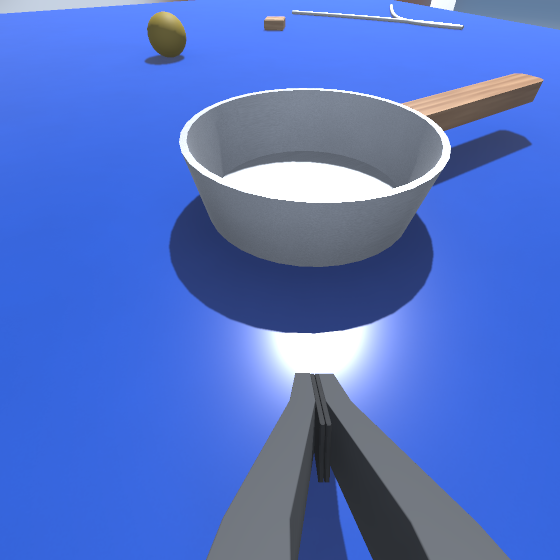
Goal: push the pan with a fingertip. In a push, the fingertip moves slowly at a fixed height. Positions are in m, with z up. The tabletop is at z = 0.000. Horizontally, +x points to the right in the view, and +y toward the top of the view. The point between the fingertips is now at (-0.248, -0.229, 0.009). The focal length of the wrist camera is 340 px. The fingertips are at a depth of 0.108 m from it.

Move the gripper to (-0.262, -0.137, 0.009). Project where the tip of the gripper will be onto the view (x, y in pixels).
(273, 221)

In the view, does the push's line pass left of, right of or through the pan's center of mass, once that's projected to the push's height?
Left of it

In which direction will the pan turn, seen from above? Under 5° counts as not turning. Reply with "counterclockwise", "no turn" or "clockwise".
clockwise

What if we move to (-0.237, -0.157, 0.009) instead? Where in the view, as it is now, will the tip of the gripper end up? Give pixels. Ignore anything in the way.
(326, 247)

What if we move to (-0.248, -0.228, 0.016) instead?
(315, 382)

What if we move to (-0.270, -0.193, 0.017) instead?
(249, 294)

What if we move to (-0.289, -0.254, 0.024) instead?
(150, 465)
